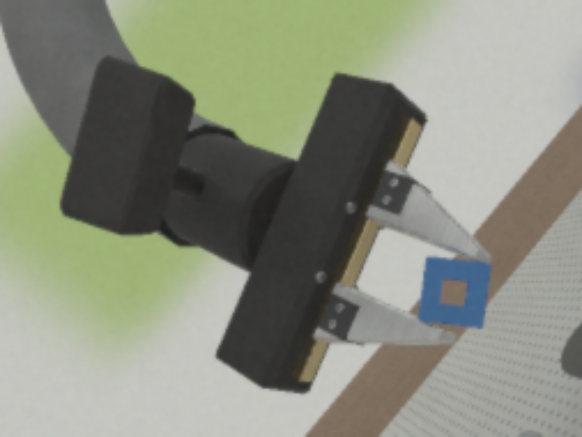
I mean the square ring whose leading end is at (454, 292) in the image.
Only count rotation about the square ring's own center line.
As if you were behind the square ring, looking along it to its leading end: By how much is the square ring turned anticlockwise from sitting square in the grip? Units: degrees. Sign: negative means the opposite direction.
-16
